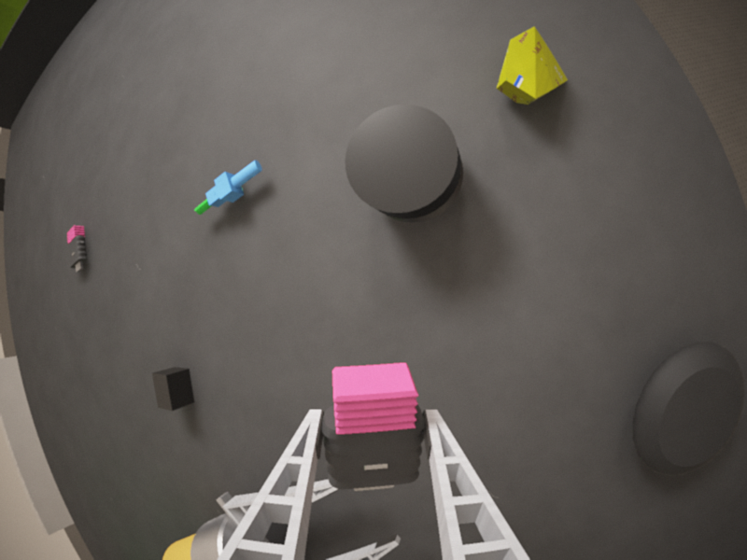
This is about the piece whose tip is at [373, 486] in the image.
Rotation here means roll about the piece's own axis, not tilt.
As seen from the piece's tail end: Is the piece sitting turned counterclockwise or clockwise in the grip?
counterclockwise
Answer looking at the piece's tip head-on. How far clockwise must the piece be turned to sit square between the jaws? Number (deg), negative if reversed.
-6.7
